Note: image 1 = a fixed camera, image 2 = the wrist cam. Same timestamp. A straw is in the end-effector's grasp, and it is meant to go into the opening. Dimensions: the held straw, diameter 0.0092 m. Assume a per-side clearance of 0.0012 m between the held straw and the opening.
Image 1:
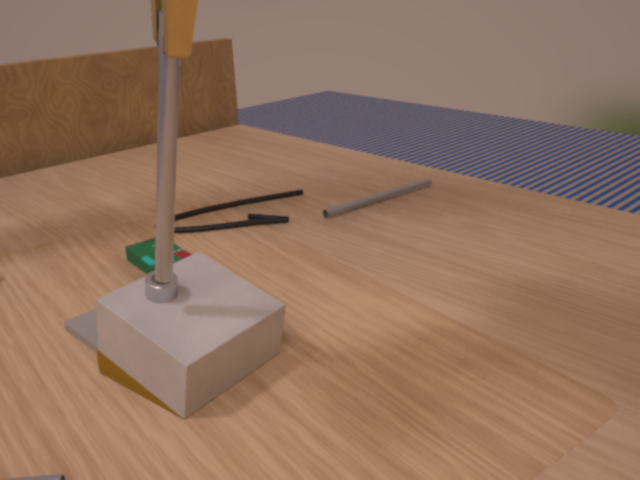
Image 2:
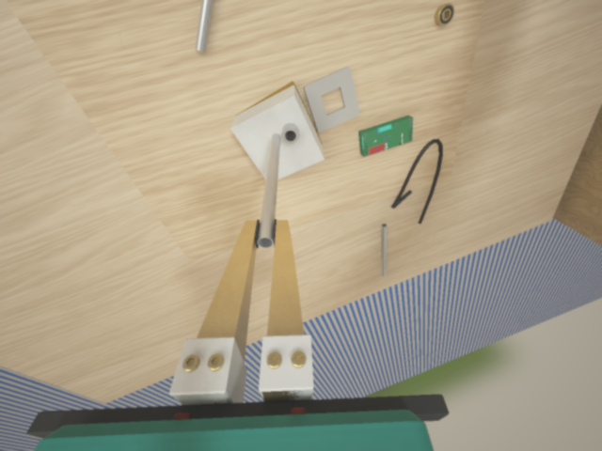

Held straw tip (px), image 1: (163, 277)
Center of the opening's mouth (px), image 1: (161, 278)
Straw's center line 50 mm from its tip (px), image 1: (165, 193)
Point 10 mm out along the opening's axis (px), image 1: (162, 263)
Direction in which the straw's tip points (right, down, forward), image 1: [-0.15, 0.85, 0.51]
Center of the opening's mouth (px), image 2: (290, 135)
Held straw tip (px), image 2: (276, 137)
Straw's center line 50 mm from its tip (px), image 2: (273, 164)
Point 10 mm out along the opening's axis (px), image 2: (290, 140)
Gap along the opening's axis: 0.0101 m
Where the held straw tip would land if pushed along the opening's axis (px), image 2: (276, 133)
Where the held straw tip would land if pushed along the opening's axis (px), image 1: (163, 293)
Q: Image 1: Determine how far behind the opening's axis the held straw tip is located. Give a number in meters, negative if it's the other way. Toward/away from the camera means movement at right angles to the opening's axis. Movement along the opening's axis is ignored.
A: -0.0138
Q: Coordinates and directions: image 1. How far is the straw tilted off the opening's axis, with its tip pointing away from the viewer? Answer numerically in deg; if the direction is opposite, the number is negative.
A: 0
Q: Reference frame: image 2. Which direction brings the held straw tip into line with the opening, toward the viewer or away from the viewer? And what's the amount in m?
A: Away, 0.0013 m
